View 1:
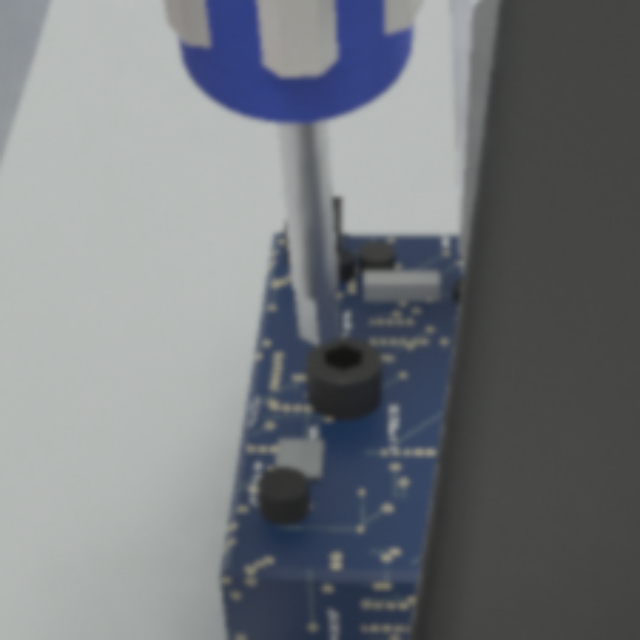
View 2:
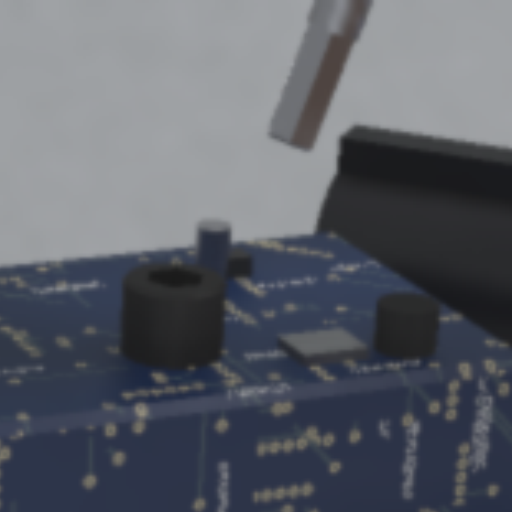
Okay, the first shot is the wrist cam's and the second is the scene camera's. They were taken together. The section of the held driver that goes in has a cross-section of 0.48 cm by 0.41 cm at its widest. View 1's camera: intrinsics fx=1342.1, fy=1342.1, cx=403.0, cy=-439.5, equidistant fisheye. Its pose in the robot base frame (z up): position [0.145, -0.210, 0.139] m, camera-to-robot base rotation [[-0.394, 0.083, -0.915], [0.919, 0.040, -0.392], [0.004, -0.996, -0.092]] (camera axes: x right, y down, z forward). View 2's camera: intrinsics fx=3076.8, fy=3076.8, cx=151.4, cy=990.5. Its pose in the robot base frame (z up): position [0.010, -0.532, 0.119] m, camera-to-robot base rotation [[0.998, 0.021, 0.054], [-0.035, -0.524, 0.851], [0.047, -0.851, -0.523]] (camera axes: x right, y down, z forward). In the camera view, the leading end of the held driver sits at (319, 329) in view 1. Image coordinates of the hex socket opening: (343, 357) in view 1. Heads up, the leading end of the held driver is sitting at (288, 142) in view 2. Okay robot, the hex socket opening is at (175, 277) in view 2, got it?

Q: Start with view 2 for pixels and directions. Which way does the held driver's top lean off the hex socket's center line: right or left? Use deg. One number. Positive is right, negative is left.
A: 18
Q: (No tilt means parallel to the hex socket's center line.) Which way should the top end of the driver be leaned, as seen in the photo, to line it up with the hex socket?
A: Left
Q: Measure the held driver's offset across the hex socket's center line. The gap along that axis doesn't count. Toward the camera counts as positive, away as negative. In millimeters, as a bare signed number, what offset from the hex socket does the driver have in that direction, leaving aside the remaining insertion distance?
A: -2.4
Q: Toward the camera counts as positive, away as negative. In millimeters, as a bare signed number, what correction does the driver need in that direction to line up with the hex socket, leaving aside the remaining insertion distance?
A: 2.4
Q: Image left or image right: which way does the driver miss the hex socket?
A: Image right
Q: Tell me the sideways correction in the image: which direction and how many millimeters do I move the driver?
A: Left, 9.2 mm
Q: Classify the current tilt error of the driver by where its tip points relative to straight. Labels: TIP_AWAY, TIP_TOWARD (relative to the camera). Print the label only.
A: TIP_TOWARD
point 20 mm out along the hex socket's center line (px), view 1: (340, 227)
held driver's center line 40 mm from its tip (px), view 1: (300, 101)
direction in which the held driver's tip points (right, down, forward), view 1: [0.00, 0.90, 0.43]
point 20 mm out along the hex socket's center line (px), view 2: (187, 48)
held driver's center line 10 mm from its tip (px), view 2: (332, 30)
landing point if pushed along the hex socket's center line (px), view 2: (279, 275)
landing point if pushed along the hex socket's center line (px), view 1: (322, 405)
